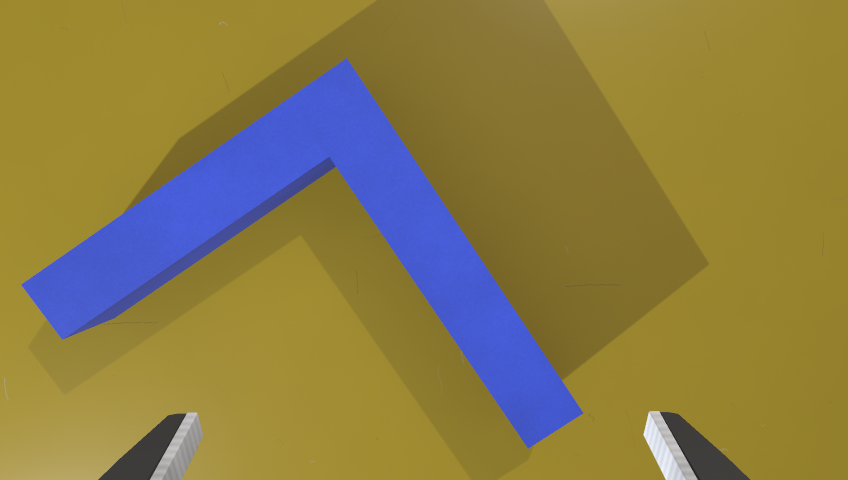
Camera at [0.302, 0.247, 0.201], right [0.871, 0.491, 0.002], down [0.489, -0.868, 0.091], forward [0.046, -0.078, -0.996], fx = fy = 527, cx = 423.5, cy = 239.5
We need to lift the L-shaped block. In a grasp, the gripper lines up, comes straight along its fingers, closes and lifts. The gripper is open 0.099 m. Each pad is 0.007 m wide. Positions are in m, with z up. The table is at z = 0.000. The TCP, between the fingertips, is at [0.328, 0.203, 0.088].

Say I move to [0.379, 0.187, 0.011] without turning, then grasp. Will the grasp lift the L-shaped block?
No

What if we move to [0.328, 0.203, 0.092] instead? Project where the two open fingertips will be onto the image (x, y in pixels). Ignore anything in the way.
[194, 430] and [652, 429]

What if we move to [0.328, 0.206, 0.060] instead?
[249, 368] and [609, 367]
